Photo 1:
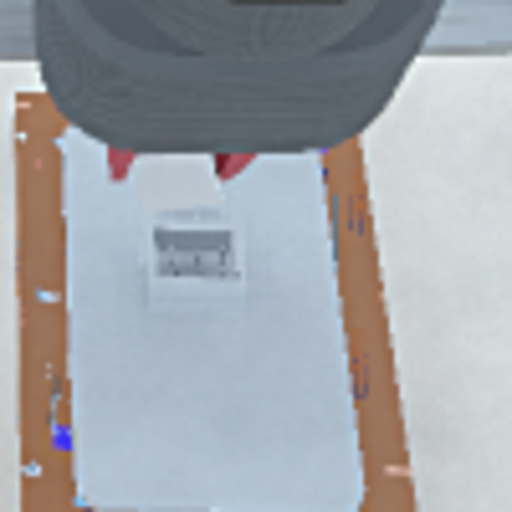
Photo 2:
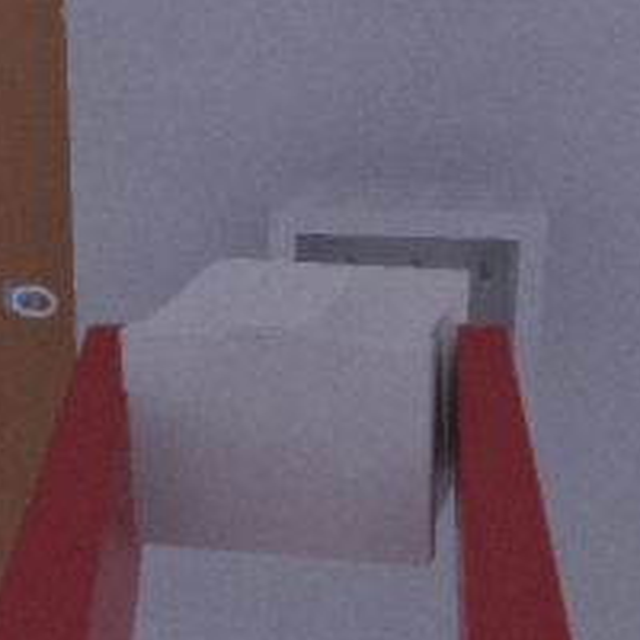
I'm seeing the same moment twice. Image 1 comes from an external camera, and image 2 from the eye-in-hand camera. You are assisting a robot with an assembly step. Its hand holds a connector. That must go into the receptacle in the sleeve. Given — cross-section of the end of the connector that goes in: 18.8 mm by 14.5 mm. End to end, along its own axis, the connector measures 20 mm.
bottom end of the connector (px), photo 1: [179, 185]
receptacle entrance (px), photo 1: [195, 253]
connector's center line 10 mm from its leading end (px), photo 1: [173, 158]
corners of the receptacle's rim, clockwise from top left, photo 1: [153, 228], [232, 231], [237, 278], [157, 276]
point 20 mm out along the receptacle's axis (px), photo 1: [202, 198]
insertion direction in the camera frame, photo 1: [0.01, 0.78, 0.63]
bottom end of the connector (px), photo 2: [344, 356]
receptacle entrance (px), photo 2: [405, 319]
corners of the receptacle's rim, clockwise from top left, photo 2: [295, 233], [520, 239], [510, 403], [293, 397]
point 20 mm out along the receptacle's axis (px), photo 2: [411, 397]
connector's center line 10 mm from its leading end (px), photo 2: [312, 399]
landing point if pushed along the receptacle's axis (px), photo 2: [346, 281]
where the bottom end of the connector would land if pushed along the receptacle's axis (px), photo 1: [172, 242]
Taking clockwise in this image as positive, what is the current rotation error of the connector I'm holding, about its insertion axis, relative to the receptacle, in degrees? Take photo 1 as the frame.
-2°
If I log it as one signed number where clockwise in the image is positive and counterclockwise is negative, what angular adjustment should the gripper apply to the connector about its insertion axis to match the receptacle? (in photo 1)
2°
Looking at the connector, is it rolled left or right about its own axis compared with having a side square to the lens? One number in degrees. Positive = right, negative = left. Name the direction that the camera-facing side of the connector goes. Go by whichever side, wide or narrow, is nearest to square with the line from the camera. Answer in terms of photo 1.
-3
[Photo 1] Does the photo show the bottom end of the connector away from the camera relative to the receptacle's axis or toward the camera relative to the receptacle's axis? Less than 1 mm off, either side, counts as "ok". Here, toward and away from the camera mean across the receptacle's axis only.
away
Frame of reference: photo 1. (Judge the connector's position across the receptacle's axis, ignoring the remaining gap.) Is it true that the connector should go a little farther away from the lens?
No
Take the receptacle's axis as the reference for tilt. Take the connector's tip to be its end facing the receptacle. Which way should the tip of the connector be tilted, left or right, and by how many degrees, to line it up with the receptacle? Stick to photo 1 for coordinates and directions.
Left, 12 degrees
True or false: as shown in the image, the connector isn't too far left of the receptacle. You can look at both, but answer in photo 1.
False
